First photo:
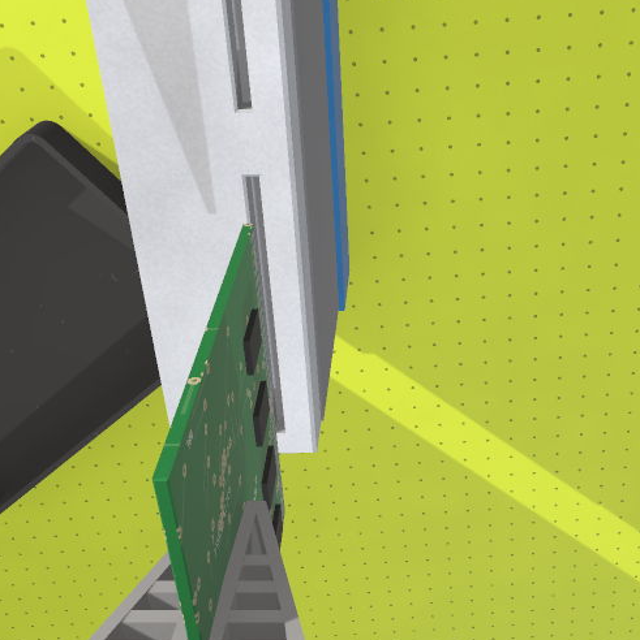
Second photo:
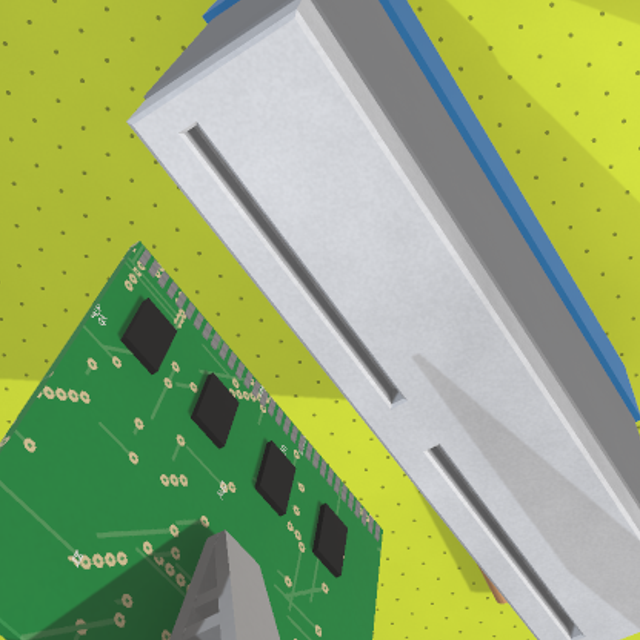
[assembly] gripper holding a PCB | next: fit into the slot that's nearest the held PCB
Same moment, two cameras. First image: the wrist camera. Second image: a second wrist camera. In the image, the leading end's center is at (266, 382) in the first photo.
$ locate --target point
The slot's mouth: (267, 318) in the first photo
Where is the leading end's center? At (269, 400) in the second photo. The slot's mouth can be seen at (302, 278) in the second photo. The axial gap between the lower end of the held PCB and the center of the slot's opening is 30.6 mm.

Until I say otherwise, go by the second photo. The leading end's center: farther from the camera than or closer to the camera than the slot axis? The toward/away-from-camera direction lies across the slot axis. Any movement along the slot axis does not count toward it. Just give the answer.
farther
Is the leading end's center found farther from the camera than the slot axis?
yes
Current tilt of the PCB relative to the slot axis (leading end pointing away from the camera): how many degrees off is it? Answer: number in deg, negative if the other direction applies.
-1
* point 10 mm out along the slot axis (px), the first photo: (260, 342)
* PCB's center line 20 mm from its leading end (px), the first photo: (252, 452)
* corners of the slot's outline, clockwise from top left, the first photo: (244, 177), (258, 177), (285, 434), (273, 434)
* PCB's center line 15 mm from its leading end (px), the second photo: (251, 461)
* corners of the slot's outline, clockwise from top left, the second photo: (183, 134), (196, 126), (403, 399), (391, 405)
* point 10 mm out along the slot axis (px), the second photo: (295, 304)
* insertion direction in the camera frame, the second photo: [0.01, -0.52, 0.85]
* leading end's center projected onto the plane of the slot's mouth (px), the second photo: (293, 305)
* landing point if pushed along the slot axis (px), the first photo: (286, 303)
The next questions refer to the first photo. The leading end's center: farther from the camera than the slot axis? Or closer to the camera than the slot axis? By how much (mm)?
5 mm closer
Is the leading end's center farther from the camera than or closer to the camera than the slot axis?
closer
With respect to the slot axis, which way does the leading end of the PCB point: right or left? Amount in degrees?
1° left
